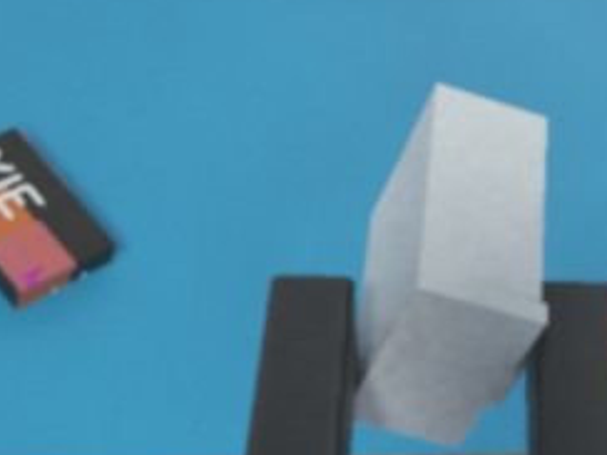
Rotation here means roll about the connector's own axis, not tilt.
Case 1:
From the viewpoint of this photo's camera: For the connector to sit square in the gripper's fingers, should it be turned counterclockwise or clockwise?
counterclockwise
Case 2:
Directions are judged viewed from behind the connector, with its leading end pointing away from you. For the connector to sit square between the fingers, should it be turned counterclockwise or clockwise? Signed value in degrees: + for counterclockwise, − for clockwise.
19
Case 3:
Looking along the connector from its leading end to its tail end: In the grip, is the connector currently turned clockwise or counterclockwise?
counterclockwise
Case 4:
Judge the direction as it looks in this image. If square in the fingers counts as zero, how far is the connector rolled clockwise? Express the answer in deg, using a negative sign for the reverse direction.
19
